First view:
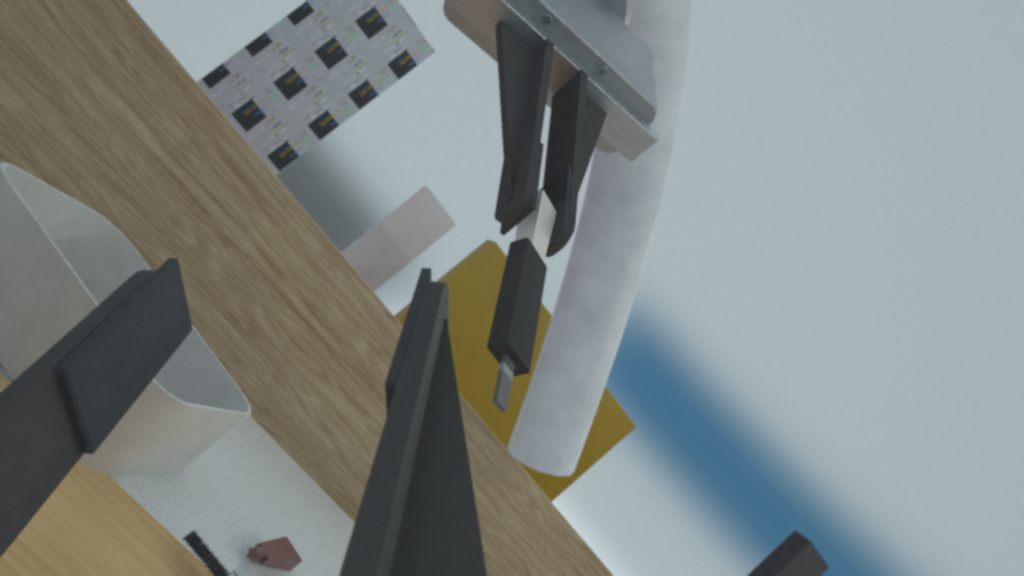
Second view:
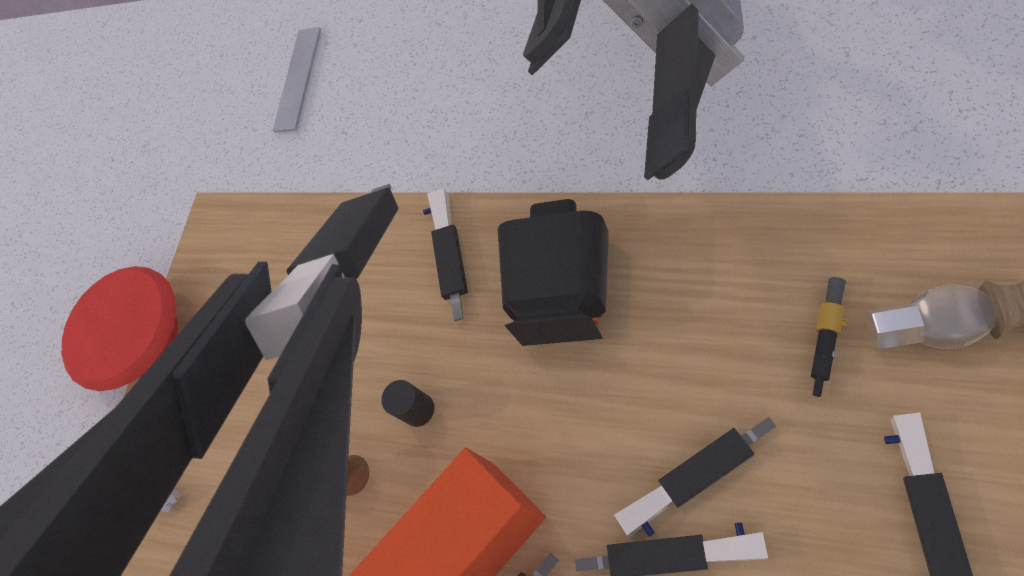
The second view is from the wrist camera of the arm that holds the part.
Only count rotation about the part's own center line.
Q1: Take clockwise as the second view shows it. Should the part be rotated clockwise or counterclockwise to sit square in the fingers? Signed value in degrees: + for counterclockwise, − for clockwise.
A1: -21
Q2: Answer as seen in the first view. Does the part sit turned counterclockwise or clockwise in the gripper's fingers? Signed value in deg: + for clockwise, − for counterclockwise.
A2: 21
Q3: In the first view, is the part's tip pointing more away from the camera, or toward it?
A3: toward
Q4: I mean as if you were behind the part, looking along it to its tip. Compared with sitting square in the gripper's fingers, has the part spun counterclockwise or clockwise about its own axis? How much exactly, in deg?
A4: 21° counterclockwise
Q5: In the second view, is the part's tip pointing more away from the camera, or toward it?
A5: away
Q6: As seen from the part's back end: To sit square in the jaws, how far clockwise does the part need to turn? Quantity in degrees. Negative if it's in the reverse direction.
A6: 21
